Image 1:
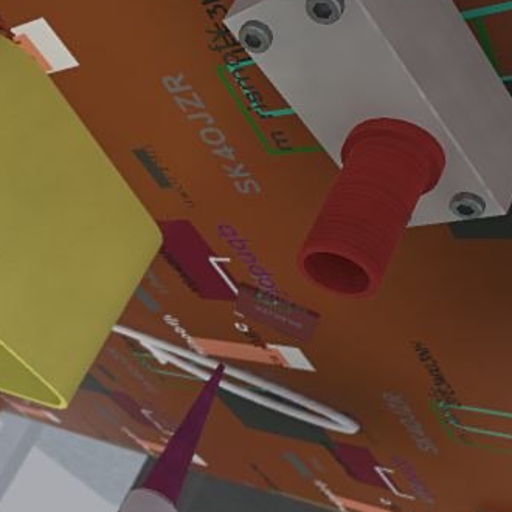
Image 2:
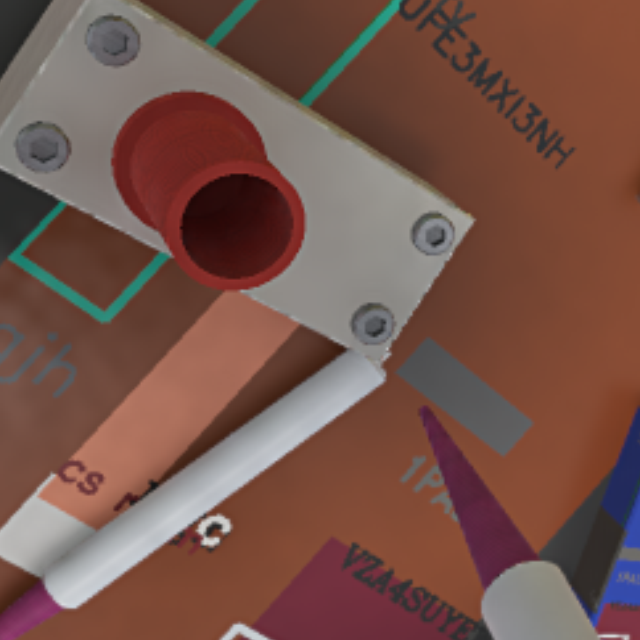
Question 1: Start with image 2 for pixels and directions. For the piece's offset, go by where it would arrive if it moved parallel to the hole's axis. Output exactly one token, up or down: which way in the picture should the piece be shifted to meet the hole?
up
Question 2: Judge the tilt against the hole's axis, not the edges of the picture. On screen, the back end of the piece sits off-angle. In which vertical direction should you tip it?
Up
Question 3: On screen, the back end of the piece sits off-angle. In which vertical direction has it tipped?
Down
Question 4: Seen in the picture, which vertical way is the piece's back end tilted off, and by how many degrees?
Down, 12.9°
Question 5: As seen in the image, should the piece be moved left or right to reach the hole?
Left
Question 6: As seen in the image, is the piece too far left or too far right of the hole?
Too far right
